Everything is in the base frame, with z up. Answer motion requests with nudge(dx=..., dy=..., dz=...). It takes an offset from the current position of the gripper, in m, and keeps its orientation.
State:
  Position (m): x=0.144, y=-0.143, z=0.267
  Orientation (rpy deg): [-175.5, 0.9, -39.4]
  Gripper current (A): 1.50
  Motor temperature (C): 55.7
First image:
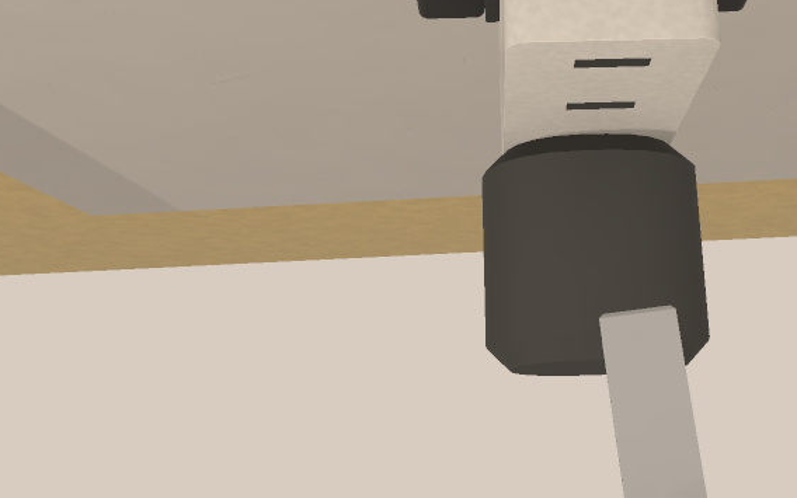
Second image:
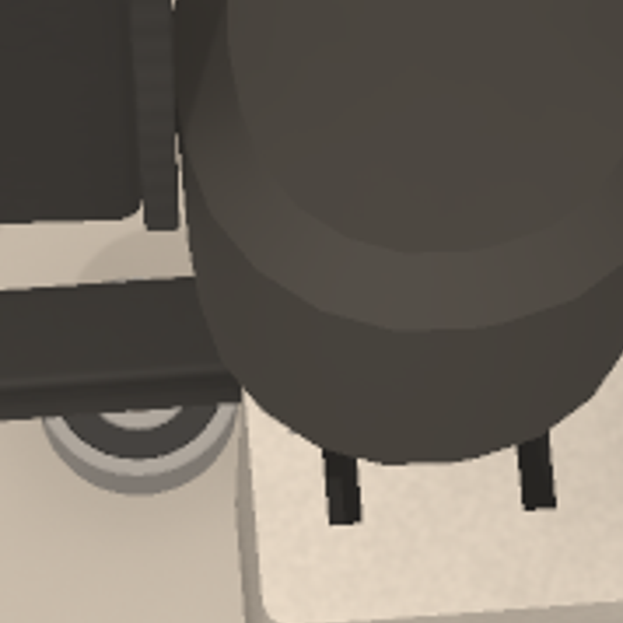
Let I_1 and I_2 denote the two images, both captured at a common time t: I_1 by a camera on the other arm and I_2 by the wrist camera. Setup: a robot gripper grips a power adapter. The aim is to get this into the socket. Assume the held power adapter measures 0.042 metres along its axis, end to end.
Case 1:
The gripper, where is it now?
x=0.144, y=-0.143, z=0.267
